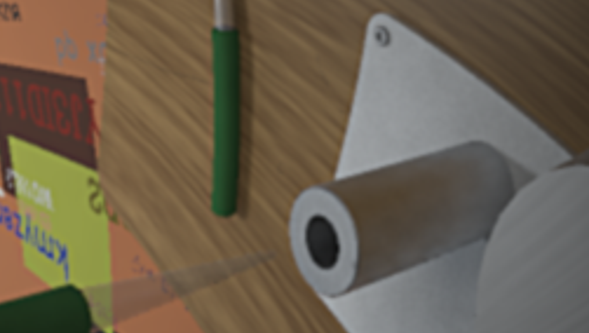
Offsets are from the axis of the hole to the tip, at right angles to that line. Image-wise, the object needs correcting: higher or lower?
Lower
